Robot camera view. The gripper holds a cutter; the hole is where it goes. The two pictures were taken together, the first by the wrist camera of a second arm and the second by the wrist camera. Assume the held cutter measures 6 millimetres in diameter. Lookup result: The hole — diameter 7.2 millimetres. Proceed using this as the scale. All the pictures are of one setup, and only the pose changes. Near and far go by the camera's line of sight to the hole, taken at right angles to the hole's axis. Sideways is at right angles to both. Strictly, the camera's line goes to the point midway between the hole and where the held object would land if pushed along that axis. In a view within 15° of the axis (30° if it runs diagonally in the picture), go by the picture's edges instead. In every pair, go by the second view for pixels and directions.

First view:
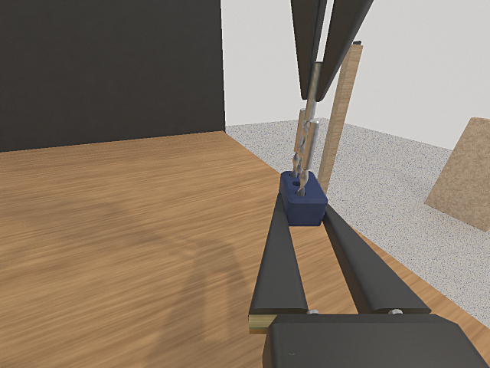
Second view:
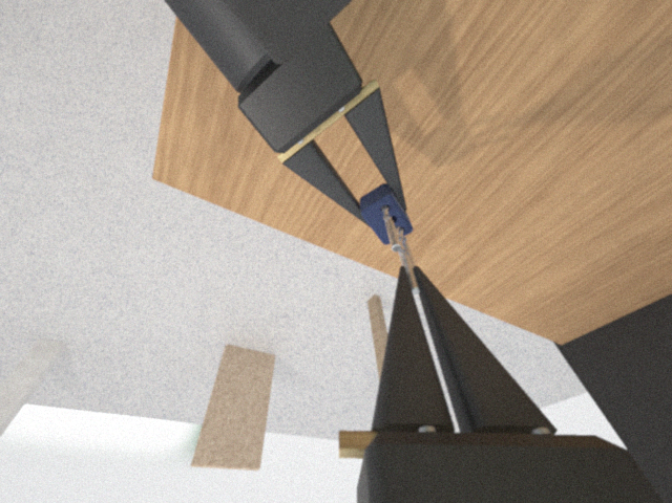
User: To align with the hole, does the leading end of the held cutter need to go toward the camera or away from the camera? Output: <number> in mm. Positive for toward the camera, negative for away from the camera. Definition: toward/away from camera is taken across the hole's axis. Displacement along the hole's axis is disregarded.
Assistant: 0.0

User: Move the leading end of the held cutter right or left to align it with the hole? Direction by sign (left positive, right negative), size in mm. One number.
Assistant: 0.0

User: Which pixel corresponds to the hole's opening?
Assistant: (393, 219)

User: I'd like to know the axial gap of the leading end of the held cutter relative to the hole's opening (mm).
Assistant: 10.3 mm

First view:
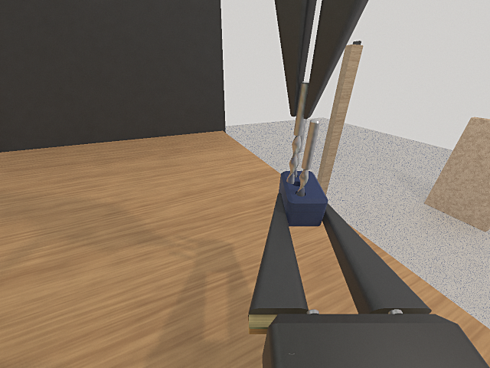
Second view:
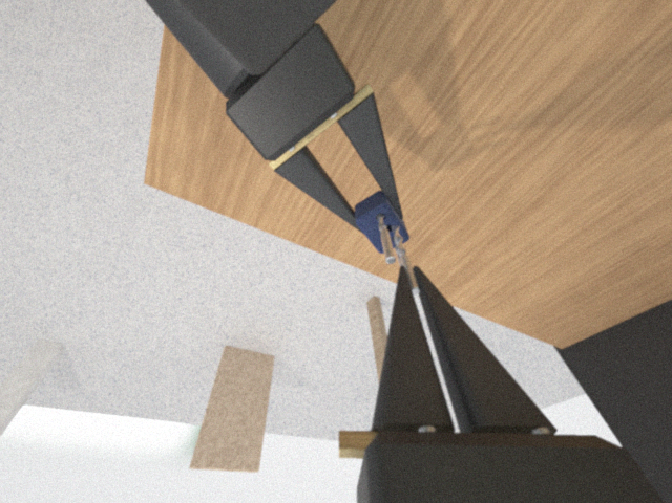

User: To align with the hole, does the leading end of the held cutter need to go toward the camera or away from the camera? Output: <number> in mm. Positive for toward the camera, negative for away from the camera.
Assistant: 0.0

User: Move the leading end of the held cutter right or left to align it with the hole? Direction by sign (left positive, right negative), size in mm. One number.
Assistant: 5.1

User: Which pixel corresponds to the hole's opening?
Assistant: (388, 228)

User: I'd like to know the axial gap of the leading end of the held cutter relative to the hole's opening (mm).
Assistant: 0.2 mm

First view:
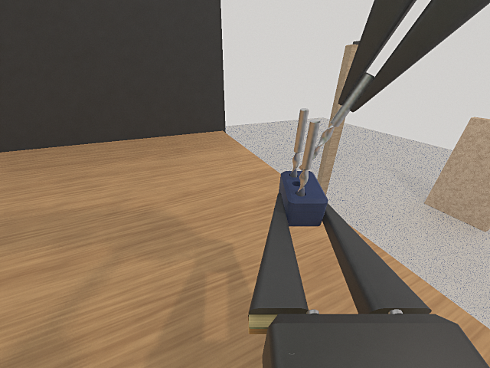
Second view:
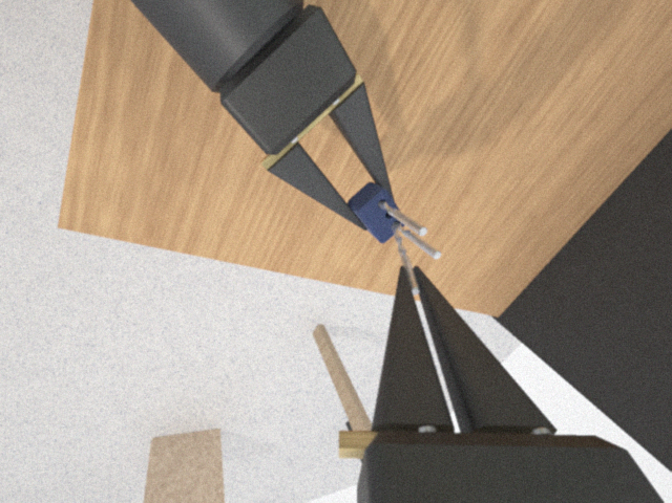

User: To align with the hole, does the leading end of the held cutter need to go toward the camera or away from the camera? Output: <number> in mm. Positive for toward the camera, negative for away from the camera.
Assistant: 4.1

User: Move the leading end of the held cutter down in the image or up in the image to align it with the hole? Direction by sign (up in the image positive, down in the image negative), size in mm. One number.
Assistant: 4.8

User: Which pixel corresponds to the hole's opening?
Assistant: (389, 214)

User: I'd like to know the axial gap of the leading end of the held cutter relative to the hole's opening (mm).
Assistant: 9.6 mm
